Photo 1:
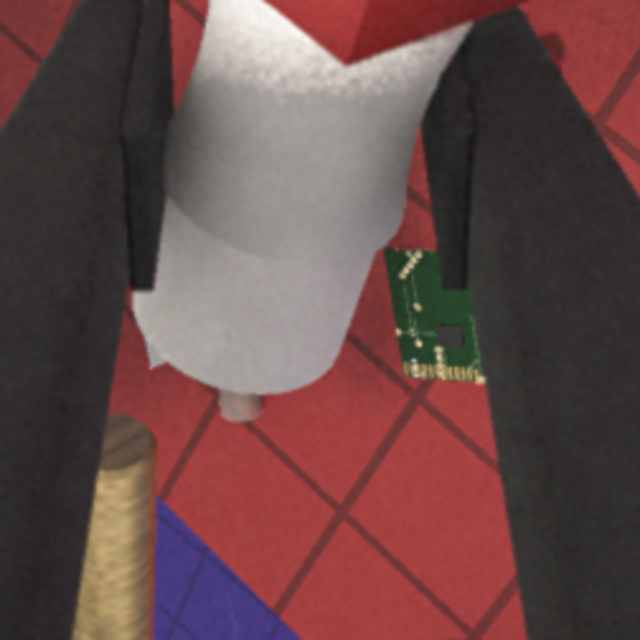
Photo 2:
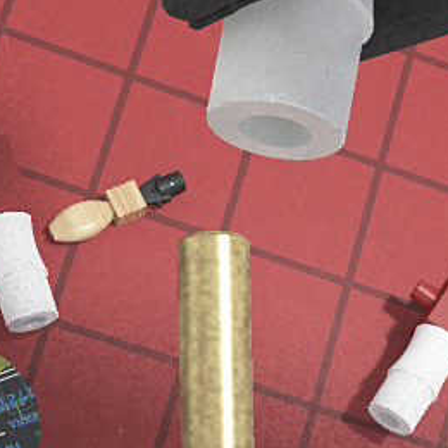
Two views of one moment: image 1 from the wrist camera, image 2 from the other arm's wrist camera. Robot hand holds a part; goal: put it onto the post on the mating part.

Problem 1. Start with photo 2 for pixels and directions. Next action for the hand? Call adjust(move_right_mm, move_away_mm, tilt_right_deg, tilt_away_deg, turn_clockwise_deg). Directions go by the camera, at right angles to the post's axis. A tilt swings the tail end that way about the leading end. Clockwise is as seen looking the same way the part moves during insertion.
adjust(-7.9, -7.4, -11, -4, 0)

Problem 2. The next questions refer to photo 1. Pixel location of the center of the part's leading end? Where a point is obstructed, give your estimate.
(237, 316)

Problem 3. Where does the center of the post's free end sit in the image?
(107, 441)

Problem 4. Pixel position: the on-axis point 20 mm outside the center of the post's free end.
(108, 255)

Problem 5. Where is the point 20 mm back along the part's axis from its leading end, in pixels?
(296, 130)

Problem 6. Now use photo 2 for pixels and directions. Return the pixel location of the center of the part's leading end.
(274, 131)

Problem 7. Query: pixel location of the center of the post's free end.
(212, 238)

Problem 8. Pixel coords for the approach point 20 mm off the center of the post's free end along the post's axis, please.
(209, 71)

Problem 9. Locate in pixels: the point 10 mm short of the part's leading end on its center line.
(288, 56)

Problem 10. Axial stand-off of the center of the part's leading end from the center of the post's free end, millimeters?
15 mm

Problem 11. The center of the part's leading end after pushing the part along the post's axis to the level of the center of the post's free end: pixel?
(277, 250)

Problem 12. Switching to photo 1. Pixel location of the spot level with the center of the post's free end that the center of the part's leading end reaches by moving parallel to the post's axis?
(230, 452)
